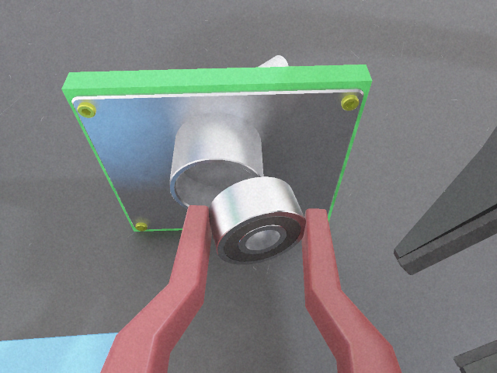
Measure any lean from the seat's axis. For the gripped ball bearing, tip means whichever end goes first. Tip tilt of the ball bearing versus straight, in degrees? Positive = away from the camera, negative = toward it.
+1.9°
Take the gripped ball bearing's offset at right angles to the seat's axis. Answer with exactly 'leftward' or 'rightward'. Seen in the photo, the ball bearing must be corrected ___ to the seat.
leftward
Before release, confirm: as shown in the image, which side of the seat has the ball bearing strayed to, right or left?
Right
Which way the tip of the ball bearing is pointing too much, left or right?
It points too much to the left.
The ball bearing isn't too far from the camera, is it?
No, it isn't.
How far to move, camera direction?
6.5 mm away from the camera.
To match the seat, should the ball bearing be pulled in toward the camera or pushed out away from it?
Pushed out
